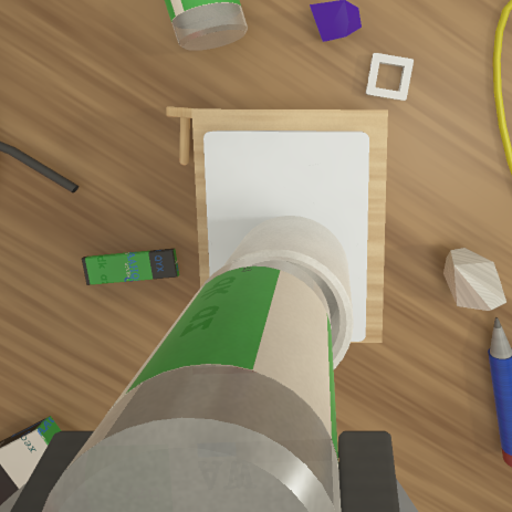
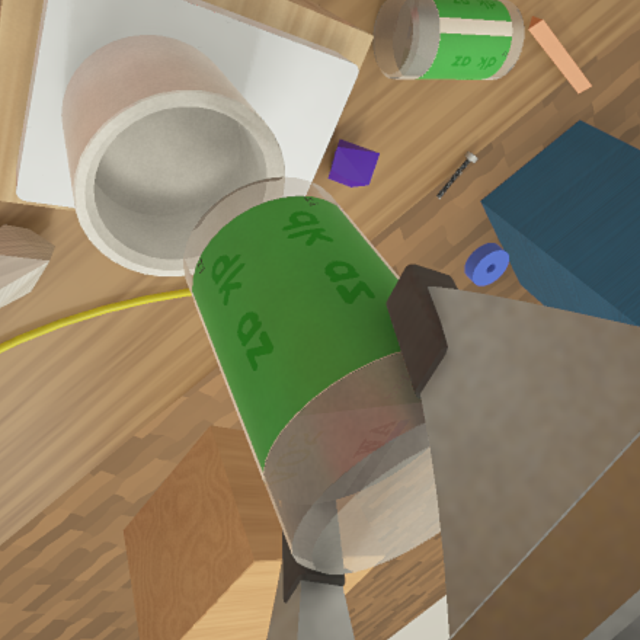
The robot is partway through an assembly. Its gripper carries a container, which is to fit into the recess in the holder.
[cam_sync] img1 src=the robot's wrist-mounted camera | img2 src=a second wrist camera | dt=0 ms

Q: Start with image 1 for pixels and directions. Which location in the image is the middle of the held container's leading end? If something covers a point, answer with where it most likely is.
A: [262, 320]
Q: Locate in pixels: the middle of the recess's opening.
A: [276, 323]
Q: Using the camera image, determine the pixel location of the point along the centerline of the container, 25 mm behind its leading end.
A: [244, 378]
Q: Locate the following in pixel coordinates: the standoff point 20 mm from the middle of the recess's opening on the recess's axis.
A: [266, 360]
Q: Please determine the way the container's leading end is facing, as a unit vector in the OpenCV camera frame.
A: [-0.03, -0.13, 0.99]
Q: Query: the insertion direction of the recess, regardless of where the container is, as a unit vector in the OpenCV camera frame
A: [0.01, -0.16, 0.99]
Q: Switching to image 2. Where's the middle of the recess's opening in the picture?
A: [188, 193]
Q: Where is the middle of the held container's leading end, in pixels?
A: [264, 245]
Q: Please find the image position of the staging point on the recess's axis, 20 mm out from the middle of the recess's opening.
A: [210, 240]
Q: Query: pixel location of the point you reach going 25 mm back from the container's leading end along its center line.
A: [310, 323]
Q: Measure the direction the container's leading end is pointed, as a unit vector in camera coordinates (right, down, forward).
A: [-0.42, -0.59, 0.69]
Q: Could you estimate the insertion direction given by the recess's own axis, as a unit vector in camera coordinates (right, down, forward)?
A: [-0.41, -0.56, 0.72]
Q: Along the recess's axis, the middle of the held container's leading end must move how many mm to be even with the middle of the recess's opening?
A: 21 mm
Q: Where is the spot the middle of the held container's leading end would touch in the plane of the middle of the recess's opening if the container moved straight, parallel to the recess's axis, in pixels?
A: [236, 198]
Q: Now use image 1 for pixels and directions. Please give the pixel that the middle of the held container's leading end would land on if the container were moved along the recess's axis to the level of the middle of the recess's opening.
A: [273, 287]
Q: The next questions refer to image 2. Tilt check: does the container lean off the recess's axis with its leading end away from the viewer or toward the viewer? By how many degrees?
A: 2° toward
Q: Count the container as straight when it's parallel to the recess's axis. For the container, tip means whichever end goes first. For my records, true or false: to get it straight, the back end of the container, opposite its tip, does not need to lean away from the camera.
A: True
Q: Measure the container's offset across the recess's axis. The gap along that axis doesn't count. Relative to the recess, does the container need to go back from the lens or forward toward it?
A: Forward toward the lens, 7 mm.
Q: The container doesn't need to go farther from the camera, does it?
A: No, it doesn't.
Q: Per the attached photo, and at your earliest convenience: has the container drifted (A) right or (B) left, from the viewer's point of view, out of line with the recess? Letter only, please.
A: A
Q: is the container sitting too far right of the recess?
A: yes
